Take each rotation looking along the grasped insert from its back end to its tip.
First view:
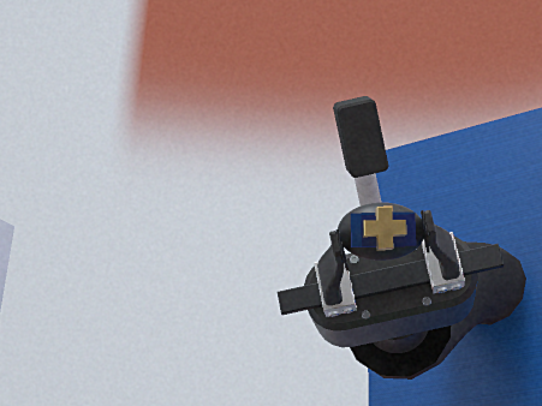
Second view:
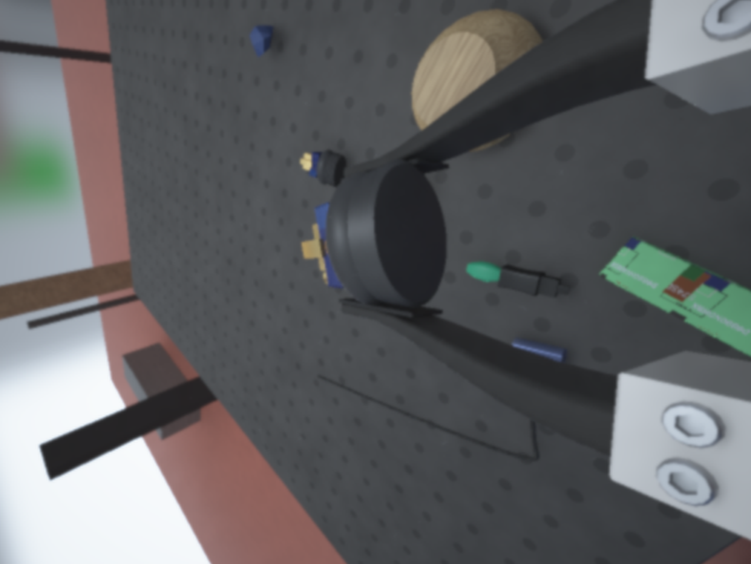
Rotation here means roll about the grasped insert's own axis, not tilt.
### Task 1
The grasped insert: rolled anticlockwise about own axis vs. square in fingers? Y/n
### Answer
yes
